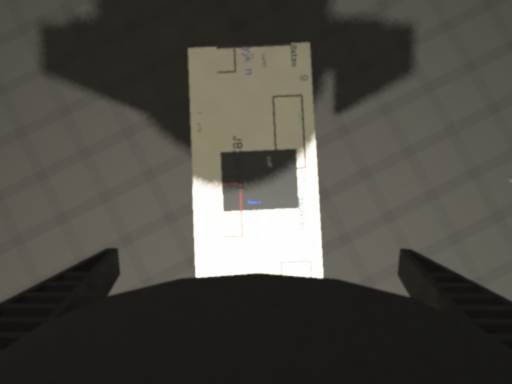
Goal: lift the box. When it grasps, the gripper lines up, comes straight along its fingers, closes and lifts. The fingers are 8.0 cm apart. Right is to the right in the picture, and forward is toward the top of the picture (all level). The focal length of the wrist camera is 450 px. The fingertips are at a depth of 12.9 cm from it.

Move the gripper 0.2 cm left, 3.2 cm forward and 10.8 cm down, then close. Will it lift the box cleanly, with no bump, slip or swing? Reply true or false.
true

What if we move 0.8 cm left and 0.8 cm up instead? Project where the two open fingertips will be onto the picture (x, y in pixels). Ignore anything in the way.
[81, 263] and [379, 264]

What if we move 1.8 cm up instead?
[97, 267] and [420, 268]

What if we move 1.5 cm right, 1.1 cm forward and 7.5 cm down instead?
[204, 223] and [380, 223]

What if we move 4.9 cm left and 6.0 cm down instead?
[46, 248] and [236, 249]
